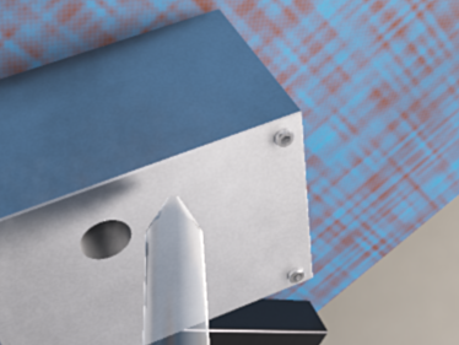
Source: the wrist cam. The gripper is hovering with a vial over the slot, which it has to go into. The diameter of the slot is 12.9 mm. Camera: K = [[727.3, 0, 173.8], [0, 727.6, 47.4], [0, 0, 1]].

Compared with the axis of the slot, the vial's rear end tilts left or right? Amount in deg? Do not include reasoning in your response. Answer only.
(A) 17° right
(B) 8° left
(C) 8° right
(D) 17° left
D
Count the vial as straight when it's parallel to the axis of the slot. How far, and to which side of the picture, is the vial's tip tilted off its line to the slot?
17° to the right
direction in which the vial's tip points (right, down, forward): [-0.02, -0.52, 0.86]
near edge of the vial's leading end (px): (171, 195)
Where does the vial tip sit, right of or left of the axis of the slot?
right
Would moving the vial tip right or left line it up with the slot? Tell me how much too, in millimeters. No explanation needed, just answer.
left, 17.7 mm
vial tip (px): (173, 200)
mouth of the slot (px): (106, 239)
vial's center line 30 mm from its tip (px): (175, 310)
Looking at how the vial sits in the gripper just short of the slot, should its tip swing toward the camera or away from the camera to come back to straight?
Its tip should swing 6° toward the camera.
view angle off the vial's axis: 43°
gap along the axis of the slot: 8.6 mm
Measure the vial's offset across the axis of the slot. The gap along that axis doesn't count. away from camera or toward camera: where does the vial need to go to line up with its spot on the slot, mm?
away from camera, 12.4 mm
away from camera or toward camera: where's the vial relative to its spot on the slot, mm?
toward camera, 12.4 mm
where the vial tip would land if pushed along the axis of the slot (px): (161, 175)
